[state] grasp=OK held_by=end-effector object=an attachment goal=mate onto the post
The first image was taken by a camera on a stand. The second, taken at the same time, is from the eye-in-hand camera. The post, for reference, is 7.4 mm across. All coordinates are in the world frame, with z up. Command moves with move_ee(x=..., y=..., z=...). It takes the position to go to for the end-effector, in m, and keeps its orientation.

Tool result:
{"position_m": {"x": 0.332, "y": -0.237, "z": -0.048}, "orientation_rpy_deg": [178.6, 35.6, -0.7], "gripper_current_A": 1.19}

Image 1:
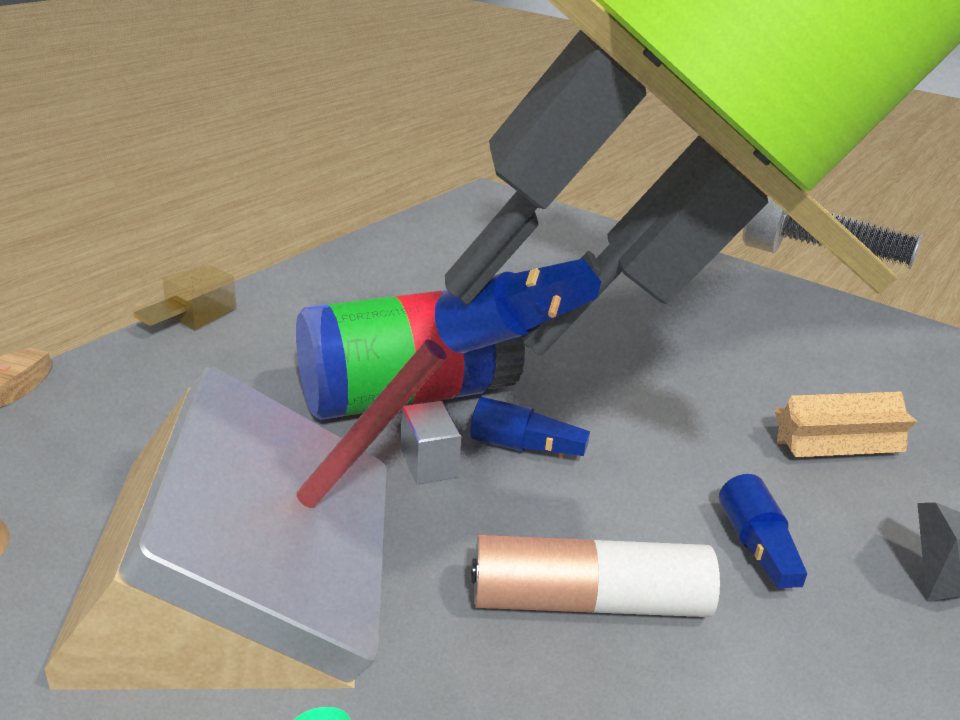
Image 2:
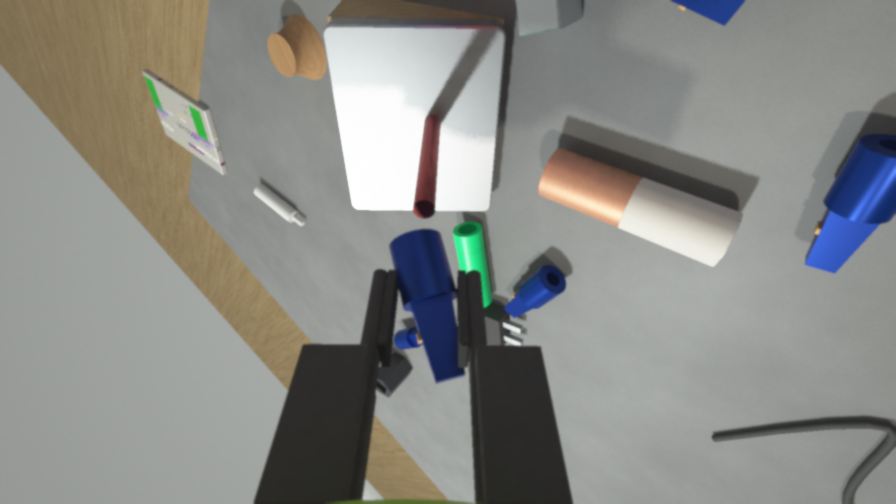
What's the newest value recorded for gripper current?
1.19 A
